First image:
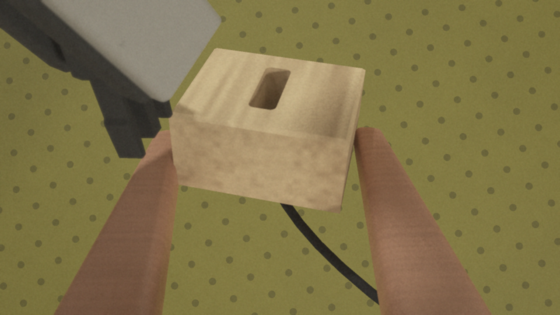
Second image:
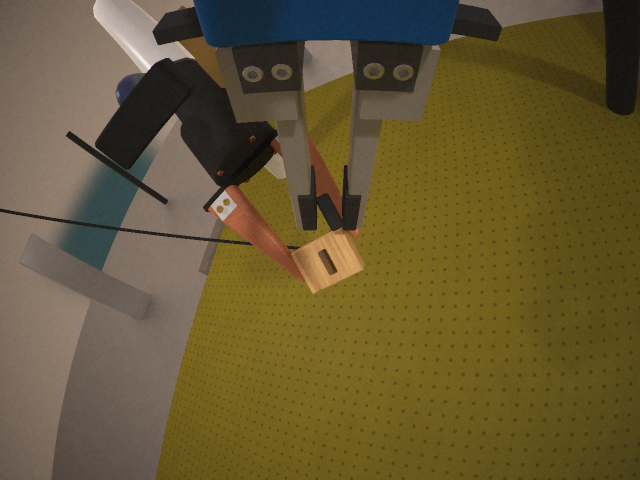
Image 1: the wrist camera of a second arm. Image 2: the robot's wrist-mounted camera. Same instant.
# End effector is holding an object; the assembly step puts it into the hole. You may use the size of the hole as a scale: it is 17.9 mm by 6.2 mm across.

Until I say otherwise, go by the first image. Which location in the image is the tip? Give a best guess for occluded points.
(147, 134)
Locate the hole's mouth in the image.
(270, 87)
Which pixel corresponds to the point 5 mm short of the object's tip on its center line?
(139, 112)
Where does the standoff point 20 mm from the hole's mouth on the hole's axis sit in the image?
(272, 4)
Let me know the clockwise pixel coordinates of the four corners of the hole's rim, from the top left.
(266, 66), (292, 70), (274, 110), (246, 106)
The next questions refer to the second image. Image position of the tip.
(329, 212)
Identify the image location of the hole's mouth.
(327, 262)
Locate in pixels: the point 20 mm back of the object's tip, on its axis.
(329, 212)
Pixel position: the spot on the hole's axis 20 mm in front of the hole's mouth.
(322, 269)
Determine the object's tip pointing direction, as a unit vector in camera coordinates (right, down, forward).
[0.03, -0.08, 1.00]
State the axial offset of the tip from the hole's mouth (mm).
3.3
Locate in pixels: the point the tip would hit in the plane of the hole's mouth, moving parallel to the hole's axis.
(330, 212)
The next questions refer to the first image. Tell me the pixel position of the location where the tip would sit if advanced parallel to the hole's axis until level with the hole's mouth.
(149, 148)
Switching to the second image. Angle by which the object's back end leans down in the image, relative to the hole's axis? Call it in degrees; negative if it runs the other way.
-5
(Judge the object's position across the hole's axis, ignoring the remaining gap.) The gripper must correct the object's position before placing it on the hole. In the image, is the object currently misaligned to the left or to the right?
To the right
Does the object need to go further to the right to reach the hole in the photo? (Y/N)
N
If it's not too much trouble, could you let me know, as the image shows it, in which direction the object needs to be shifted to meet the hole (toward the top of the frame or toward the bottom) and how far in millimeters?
Toward the bottom of the frame, 33.1 mm
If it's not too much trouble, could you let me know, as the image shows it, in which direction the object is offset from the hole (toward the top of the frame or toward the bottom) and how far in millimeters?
Toward the top of the frame, 33.1 mm
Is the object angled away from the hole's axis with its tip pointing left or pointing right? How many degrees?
9° left
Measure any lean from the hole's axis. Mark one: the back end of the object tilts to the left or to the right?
right
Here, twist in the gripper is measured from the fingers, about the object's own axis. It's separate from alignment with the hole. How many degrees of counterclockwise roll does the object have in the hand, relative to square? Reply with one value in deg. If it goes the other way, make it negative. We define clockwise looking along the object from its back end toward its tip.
28
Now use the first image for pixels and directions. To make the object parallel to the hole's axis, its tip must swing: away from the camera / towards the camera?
Away
